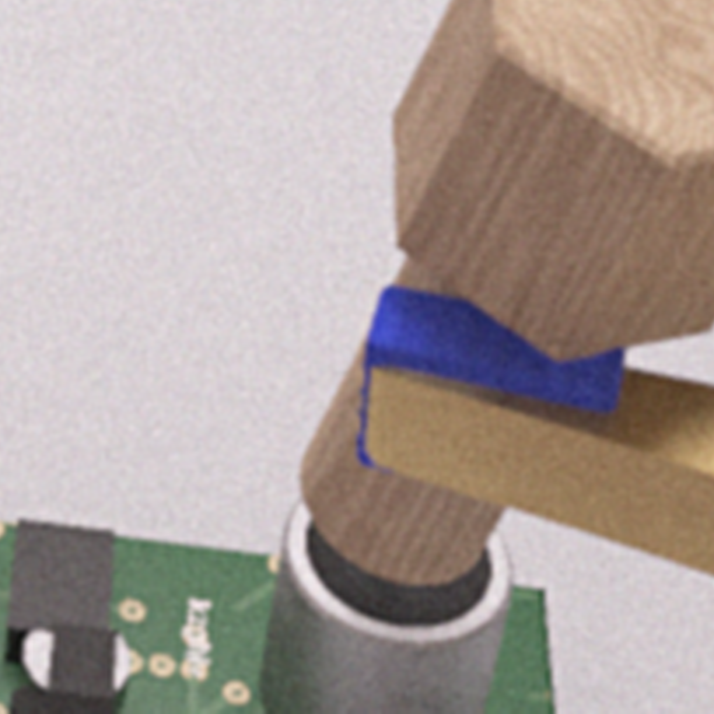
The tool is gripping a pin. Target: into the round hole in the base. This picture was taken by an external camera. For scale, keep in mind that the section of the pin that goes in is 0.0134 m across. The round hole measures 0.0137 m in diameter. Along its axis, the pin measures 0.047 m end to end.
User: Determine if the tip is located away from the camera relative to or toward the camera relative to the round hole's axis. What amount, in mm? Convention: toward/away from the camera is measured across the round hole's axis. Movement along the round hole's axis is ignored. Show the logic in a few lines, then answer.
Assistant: Tip at (392, 501), round hole at (398, 553)
Gap along the axis ≈ 13.3 mm
Pushed straight in, it lands at (366, 631)
Its miss has a component of 83.6 px toward the camera
Scale that way ≈ 10.65 px/mm
Offset = 83.6 / 10.65 = 7.8 mm
Answer: toward, 7.8 mm
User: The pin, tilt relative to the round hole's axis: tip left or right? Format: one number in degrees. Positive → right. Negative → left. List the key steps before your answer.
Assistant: Tip at (392, 501)
30 mm back along its center line: (554, 209)
If it were straight, that would be at (455, 174)
The difference has a component of 103.7 px right
At about 16.4 px/mm, that's 103.7 / 16.4 = 6.3 mm
Its tail end leans asin(6.3 / 30) = 12° that way, so its tip points left
Answer: -12
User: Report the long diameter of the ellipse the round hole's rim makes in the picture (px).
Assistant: 193 px
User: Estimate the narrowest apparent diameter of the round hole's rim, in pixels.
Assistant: 140 px
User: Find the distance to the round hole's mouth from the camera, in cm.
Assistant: 24.1 cm
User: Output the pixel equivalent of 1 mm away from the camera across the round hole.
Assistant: 10.4
